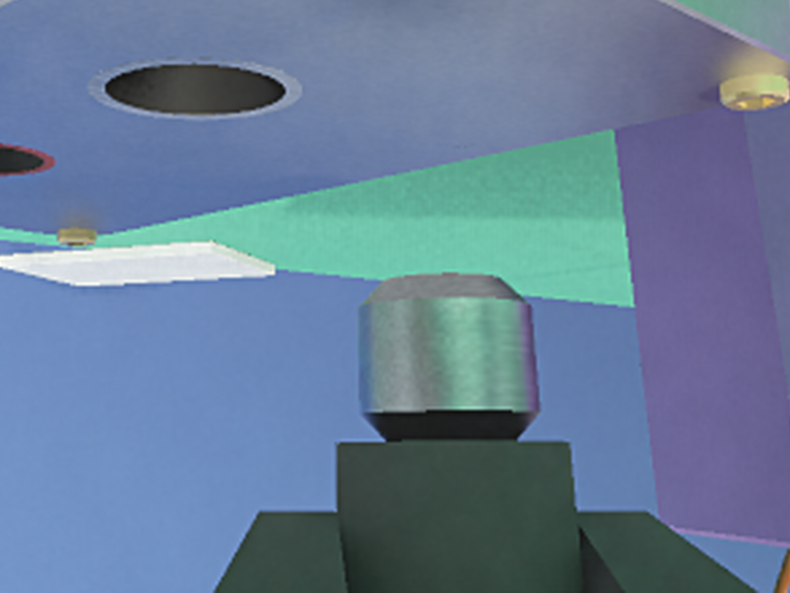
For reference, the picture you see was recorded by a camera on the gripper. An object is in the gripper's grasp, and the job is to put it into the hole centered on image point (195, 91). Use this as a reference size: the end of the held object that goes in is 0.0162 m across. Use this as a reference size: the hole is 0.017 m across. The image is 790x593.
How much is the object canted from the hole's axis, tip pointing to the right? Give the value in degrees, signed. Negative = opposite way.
0

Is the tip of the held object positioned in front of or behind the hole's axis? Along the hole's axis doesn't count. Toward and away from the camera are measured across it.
Behind

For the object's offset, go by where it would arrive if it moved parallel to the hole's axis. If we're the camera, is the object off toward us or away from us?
away from us

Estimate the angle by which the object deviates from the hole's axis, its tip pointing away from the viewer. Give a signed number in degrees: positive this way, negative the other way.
0

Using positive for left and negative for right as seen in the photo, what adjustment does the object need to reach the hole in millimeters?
+22.9 mm
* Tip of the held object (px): (441, 281)
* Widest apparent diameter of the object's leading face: 121 px
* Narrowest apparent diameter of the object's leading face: 17 px
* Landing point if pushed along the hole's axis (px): (432, 111)
